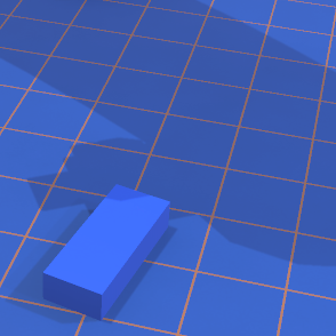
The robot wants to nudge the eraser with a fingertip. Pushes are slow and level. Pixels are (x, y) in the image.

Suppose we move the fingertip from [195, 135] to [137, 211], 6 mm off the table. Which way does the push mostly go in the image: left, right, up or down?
down

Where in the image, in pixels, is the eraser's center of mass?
[109, 248]

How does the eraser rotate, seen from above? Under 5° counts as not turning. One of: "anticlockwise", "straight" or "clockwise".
straight
